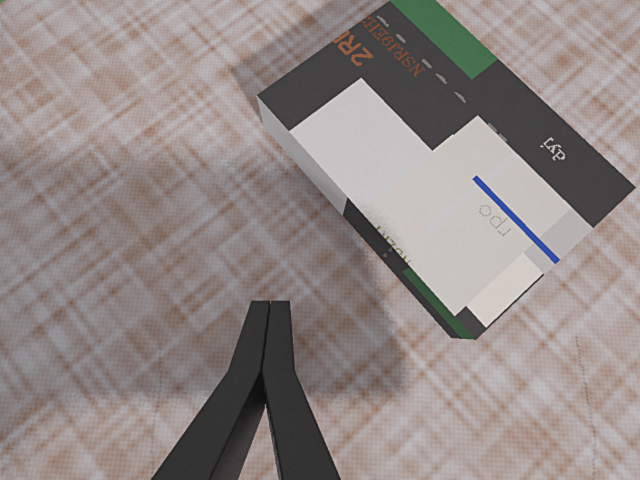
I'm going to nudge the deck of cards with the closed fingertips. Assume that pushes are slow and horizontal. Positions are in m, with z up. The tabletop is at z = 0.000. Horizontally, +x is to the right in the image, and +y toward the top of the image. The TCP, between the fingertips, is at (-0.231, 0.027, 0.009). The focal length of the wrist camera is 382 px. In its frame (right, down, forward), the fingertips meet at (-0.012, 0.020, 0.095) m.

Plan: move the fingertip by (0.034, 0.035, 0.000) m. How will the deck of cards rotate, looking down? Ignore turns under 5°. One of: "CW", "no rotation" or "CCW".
no rotation
